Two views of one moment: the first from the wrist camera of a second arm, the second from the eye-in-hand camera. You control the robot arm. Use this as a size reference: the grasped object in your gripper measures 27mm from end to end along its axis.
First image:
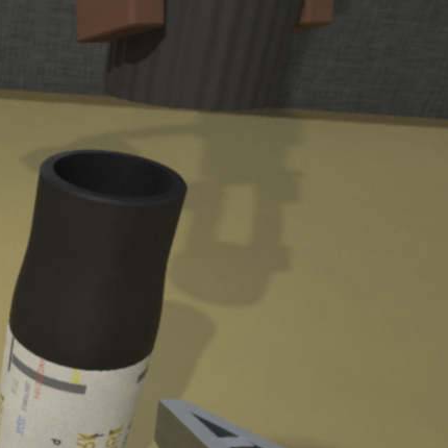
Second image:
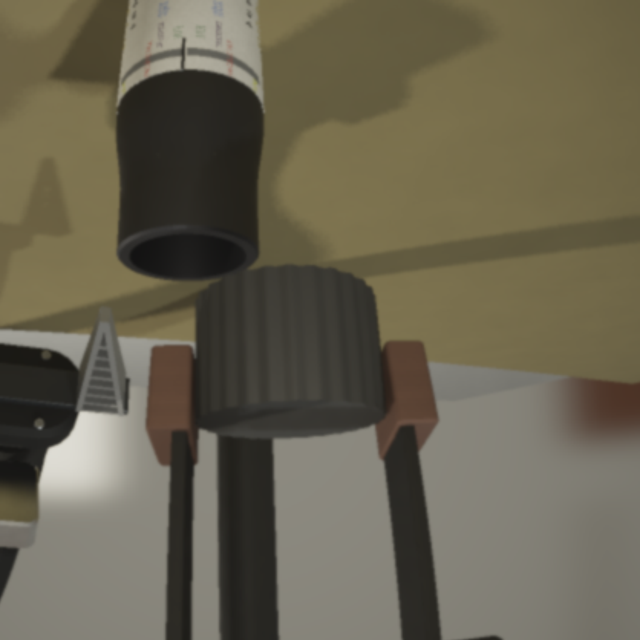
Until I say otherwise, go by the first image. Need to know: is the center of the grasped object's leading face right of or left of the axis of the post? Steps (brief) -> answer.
Leading end at (186, 94), post at (113, 173)
Gap along the axis ≈ 15.1 mm
Pushed straight on, it lands at (170, 156)
Its miss has a component of 51.7 px right
Scale that way ≈ 4.07 px/mm
Offset = 51.7 / 4.07 = 12.7 mm
Final answer: right
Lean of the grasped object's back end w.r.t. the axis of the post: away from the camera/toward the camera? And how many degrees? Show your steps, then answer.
If it were straight, the grasped object would be seen about 78° from end-on
It's seen about 82° from end-on
Its back end leans 82 - 78 = 4° away from the camera, so its leading end points toward the camera
Final answer: 4 deg away
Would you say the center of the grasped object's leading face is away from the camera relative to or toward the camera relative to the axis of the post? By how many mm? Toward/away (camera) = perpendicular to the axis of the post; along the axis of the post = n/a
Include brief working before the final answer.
The first image: leading end at (186, 94), post at (113, 173)
The second image: leading end at (285, 305), post at (187, 258)
Let g be the gap along the axis, d the offset away from the first image's camera, and s the offset to the right in the first image
s ≈ 12.7 mm
In the first image it looks 20.7 mm out along the axis: 0.95 g + 0.32 d - 0.01 s = 20.7
In the second image it looks 10.4 mm out along the axis: 0.93 g - 0.31 d + 0.22 s = 10.4
Solving: g = 15.0 mm, d = 20.5 mm
Final answer: 20.5 mm away
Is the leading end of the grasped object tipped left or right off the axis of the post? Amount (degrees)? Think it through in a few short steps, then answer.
Leading end at (186, 94)
10 mm back along its center line: (194, 49)
If it were straight, that would be at (197, 50)
The difference has a component of 2.7 px left
At about 4.31 px/mm, that's 2.7 / 4.31 = 0.6 mm
Its back end leans asin(0.6 / 10) = 3° that way, so its leading end points right
Final answer: 3 deg right
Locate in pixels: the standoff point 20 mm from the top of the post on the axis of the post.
(131, 85)
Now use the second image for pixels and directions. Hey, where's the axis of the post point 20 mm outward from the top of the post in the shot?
(187, 335)
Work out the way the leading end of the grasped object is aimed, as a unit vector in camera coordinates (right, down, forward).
[-0.02, -0.97, 0.25]
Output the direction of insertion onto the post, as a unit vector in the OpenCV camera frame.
[-0.02, -0.99, 0.15]
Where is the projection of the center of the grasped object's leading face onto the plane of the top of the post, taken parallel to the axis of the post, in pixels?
(282, 244)
